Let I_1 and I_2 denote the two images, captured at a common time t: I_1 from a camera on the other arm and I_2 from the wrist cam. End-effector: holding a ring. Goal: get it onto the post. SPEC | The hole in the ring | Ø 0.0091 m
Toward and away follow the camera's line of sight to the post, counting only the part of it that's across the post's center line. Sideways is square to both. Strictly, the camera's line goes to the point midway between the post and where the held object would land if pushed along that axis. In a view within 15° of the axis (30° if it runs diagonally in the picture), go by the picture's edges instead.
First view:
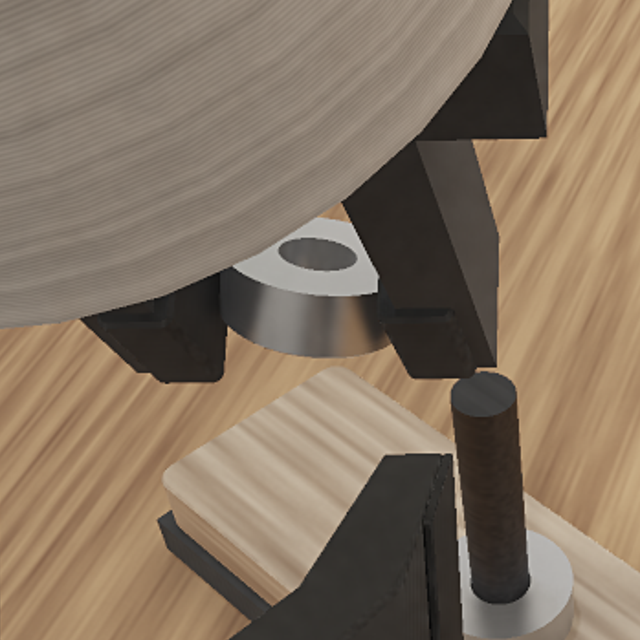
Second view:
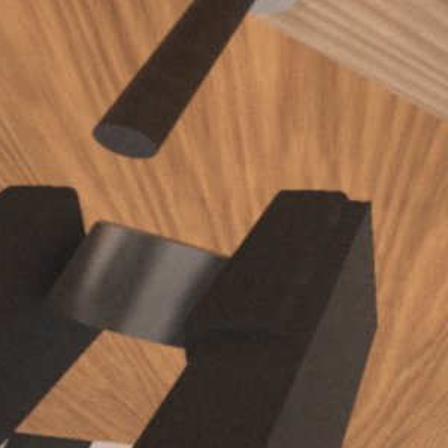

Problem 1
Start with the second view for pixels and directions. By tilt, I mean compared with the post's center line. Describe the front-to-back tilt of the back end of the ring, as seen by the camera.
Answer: Leaning away from the camera

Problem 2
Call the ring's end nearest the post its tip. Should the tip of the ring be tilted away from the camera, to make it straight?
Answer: Yes

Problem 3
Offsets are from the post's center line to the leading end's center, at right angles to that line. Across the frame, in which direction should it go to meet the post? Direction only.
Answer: left

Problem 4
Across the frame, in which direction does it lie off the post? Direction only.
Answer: right

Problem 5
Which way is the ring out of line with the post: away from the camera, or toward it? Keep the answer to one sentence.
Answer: It is out of line toward the camera.
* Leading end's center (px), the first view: (313, 316)
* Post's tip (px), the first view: (483, 393)
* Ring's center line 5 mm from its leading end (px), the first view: (316, 278)
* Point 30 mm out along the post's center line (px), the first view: (465, 199)
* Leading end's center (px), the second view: (199, 248)
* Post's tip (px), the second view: (125, 142)
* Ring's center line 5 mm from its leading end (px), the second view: (173, 297)
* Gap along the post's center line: 14.6 mm
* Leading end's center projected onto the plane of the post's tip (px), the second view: (253, 140)
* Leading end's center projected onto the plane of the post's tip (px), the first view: (331, 404)

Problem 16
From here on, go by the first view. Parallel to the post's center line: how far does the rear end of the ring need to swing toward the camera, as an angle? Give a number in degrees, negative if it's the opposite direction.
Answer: 12

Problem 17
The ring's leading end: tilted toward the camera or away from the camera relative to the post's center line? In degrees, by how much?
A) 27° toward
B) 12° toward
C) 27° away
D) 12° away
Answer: B
